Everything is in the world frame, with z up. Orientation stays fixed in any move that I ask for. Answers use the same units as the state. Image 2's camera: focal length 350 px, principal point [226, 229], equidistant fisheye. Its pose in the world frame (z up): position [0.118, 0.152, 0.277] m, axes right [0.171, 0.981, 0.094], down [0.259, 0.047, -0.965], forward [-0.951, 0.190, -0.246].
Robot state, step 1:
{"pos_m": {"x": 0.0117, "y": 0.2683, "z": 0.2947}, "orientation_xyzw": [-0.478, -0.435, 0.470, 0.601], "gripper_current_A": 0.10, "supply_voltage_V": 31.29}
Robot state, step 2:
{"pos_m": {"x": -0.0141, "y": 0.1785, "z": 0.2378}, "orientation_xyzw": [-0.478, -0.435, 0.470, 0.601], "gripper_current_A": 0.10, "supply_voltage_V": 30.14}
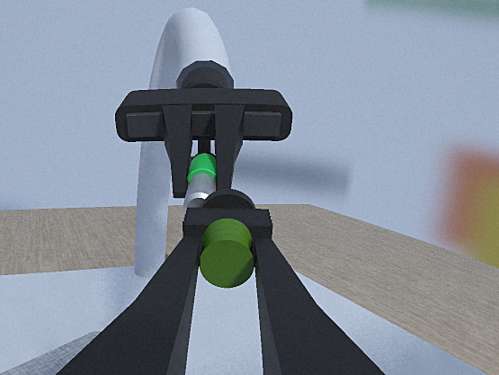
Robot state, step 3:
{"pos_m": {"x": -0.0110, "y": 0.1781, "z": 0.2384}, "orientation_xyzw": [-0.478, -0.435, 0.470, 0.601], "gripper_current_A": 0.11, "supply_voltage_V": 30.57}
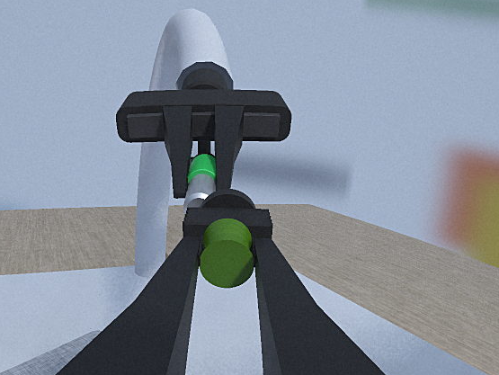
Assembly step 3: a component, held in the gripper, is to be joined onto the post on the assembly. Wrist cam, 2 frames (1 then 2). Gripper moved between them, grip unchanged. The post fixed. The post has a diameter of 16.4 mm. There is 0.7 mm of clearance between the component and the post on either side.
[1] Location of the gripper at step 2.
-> {"x": -0.0141, "y": 0.1785, "z": 0.2378}
